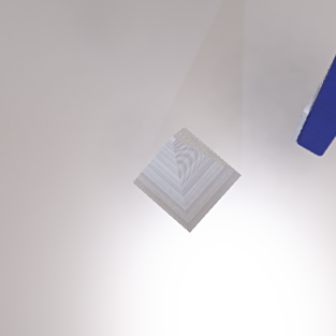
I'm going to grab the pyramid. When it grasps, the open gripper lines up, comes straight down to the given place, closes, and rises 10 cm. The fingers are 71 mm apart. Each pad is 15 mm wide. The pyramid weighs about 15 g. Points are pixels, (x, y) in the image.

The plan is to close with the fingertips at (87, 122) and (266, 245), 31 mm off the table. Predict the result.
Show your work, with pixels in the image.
Way in: clear.
The fingers overlap it by 24 mm from their tips.
Width at the pads: 13 mm
Once gripped, the pads press on it about 15° from head-on.
Weight: about 15 g
Center of mass: (184, 170), 3 mm horizontally from the middle of where it's gripped
The pads can hold that.
Answer: It's held firmly, and lifts cleanly.
